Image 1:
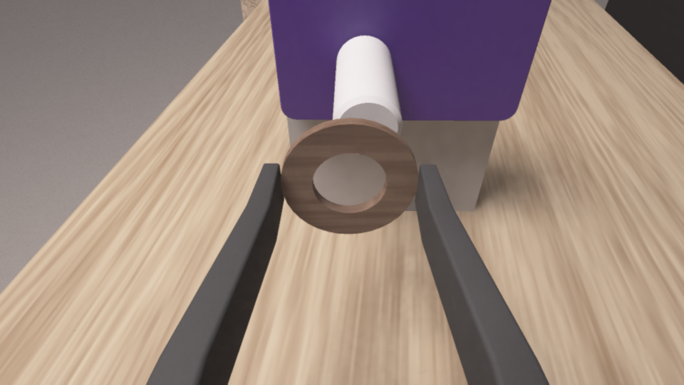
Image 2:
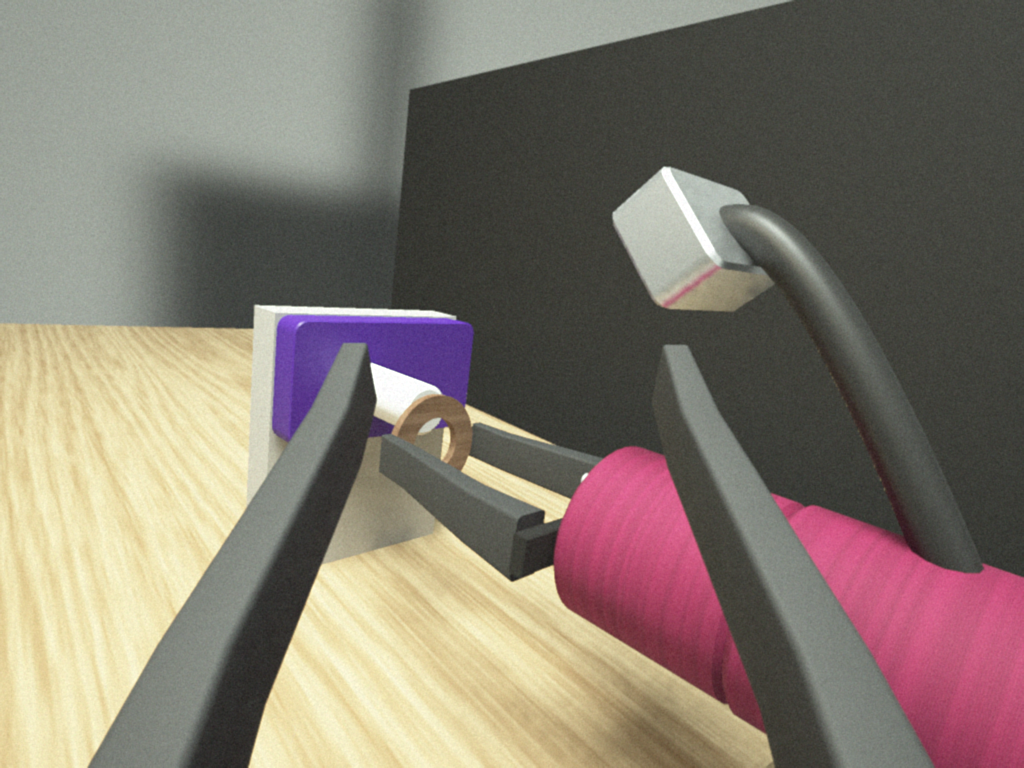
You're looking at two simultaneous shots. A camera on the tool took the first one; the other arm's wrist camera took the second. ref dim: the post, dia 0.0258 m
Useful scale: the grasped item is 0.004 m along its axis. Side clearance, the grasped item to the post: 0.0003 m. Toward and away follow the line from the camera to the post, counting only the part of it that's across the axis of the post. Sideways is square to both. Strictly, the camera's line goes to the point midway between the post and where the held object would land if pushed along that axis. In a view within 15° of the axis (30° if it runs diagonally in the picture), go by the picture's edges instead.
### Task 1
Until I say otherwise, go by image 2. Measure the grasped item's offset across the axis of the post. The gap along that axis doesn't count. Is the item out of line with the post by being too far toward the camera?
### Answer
Yes
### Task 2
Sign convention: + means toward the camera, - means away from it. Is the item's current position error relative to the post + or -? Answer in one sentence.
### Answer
The error is +.
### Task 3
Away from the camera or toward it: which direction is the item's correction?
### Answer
Away from the camera.
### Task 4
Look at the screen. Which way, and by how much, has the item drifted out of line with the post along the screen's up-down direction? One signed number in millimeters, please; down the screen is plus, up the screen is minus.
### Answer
+13.5 mm
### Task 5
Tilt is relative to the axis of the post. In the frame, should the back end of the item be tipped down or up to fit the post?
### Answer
down
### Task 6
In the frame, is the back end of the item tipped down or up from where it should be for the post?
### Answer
up
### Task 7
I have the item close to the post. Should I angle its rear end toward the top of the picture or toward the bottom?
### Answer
Bottom
